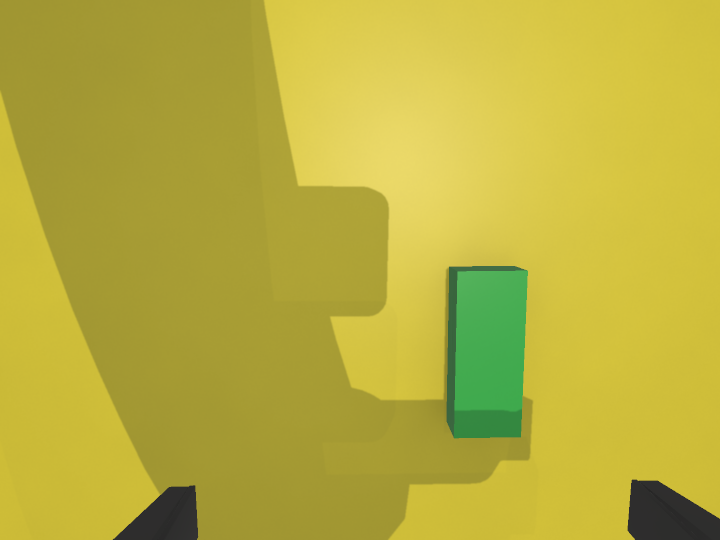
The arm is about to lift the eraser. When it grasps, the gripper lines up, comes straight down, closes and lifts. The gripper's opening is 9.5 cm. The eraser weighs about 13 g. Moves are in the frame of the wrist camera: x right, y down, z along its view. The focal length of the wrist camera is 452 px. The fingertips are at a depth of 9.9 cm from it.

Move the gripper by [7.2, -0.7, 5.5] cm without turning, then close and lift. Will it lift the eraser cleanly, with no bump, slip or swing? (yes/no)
no
